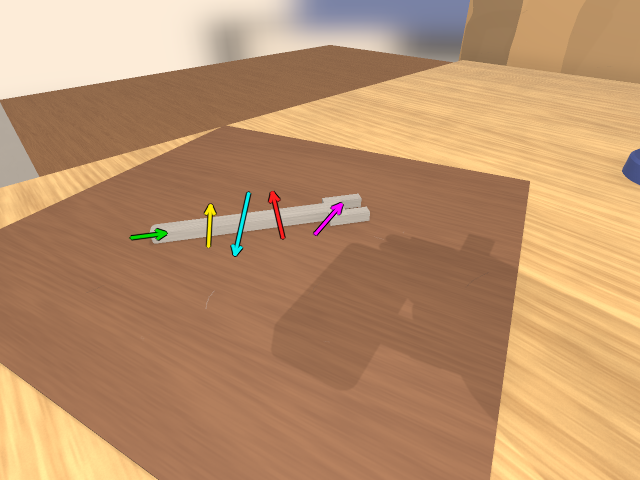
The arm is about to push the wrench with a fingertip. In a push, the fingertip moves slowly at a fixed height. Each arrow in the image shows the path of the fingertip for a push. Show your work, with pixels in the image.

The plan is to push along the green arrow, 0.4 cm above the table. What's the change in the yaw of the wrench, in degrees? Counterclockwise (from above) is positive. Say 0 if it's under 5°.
Center of mass: [272, 218]
Path: [131, 237] to [165, 233]
The line of the push goes through the center of mass.
That leaves almost no lever to turn it.
Answer: 0
